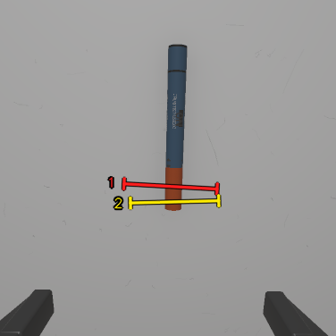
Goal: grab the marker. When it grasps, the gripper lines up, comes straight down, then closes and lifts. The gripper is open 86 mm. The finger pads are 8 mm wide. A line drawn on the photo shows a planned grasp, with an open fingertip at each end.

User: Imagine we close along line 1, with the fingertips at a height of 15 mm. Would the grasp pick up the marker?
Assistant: No.
